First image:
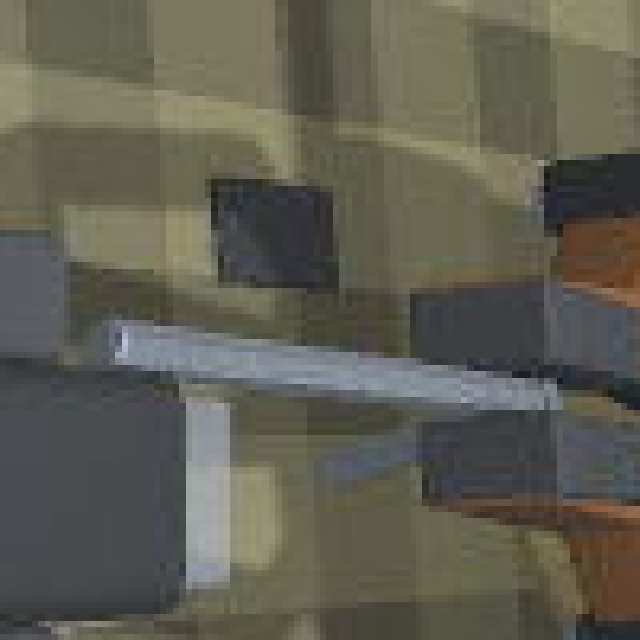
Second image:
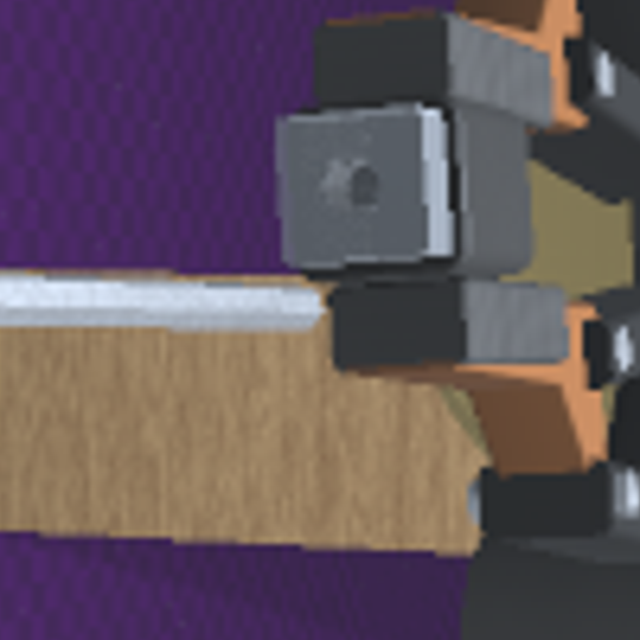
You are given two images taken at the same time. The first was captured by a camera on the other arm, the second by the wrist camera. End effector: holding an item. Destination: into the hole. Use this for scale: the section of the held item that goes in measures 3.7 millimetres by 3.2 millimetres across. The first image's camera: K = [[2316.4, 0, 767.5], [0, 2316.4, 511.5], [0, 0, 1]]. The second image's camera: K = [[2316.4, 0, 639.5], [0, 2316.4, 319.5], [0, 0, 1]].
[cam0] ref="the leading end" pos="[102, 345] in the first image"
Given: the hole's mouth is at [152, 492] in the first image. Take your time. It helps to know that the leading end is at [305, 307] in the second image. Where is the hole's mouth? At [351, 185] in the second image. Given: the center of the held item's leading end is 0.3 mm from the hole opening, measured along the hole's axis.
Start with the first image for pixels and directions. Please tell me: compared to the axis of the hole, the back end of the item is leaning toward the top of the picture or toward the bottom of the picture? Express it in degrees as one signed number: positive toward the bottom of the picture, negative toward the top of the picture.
2
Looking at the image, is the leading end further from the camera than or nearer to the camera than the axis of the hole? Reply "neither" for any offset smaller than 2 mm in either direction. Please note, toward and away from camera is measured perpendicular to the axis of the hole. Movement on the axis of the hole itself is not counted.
further
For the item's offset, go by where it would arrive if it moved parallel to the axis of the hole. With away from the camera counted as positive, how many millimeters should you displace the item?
-4.8 mm
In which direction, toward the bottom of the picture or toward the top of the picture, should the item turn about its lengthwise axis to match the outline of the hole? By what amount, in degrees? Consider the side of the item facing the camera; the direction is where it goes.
Can't tell exactly from this view: probably between 8 degrees up and 26 degrees down. A closer look or another angle would help.
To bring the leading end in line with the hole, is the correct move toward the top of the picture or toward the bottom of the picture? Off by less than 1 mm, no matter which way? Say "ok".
down
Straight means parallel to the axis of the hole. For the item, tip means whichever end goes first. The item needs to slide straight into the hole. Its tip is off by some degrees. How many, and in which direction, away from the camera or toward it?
8 degrees, toward the camera.
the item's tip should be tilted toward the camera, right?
no
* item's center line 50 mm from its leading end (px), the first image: [454, 389]
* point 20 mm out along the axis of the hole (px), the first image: [344, 489]
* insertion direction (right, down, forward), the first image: [-0.46, 0.02, -0.89]
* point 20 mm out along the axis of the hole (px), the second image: [248, 172]
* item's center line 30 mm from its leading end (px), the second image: [83, 301]
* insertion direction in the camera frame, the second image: [0.25, -0.01, 0.97]
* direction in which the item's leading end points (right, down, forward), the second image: [0.38, 0.01, 0.92]
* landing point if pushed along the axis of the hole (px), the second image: [307, 307]
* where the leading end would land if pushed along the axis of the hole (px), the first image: [99, 345]
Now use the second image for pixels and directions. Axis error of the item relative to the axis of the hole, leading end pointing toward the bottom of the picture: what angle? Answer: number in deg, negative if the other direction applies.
1
